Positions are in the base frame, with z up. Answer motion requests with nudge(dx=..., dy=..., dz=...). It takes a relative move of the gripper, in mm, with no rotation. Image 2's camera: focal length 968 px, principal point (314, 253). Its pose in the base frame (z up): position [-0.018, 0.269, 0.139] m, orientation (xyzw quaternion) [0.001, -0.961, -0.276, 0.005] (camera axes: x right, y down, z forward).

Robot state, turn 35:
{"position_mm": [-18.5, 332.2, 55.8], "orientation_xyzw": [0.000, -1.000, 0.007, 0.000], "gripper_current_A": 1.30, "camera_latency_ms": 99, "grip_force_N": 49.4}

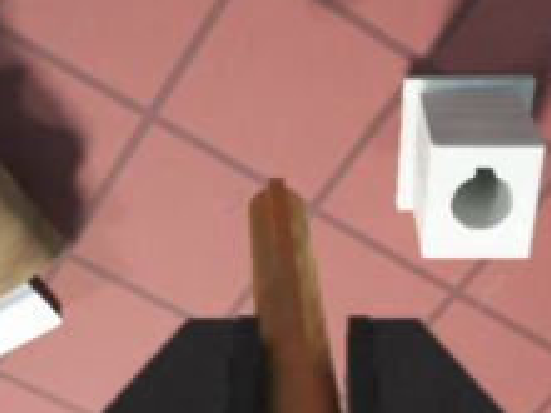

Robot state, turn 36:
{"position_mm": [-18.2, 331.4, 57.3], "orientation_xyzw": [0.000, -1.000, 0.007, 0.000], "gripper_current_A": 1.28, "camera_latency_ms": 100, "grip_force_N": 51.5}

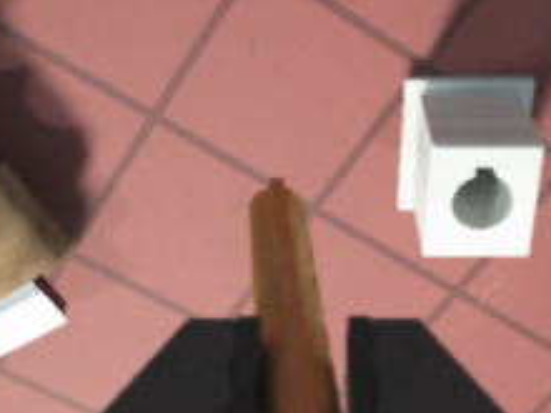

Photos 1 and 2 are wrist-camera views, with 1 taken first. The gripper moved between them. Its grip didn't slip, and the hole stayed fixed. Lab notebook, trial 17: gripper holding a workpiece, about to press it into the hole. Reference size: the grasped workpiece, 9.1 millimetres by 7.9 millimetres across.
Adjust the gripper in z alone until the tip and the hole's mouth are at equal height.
nudge(dx=0.0, dy=0.0, dz=-2.6)
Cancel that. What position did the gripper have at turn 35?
[-18.5, 332.2, 55.8]
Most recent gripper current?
1.28 A
